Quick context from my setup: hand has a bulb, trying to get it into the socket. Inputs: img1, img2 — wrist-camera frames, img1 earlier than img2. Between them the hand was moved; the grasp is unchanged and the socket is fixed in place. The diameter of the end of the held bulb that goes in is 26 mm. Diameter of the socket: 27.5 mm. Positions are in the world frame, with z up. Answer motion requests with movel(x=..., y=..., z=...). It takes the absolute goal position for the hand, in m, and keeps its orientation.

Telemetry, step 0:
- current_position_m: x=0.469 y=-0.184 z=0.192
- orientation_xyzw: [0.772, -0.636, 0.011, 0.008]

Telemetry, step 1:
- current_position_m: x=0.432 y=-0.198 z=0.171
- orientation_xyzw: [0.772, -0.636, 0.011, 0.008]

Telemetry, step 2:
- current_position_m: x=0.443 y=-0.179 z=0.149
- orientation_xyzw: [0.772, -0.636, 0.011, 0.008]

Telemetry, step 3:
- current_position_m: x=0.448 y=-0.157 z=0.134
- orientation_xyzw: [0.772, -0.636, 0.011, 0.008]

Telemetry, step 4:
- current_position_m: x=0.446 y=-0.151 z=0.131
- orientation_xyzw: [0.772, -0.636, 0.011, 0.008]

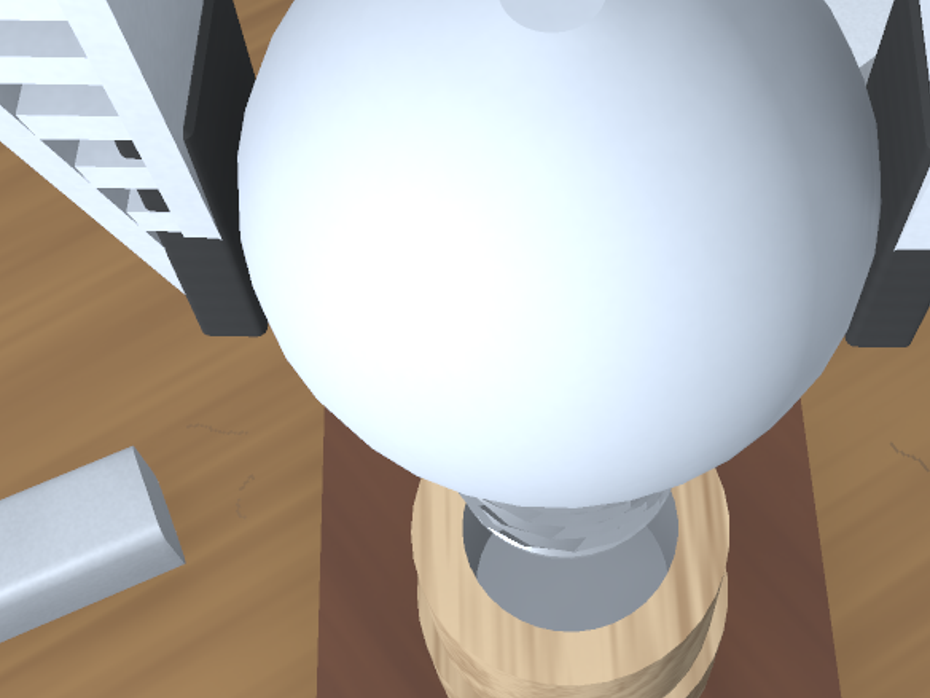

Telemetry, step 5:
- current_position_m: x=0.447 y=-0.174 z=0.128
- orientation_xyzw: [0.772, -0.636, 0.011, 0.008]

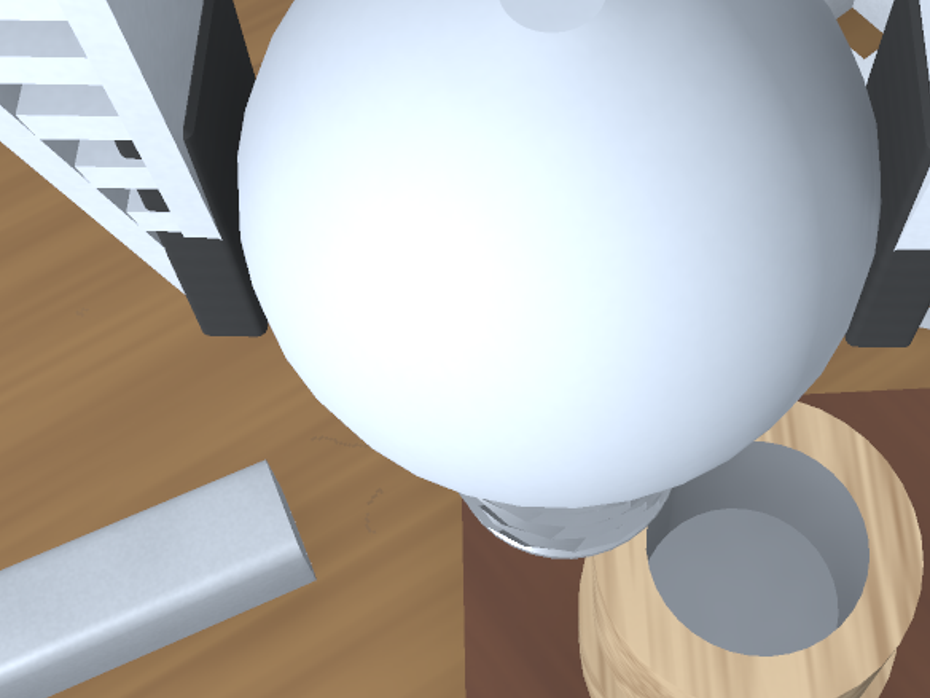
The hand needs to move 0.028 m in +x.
movel(x=0.475, y=-0.174, z=0.128)

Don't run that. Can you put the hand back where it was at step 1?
movel(x=0.432, y=-0.198, z=0.171)
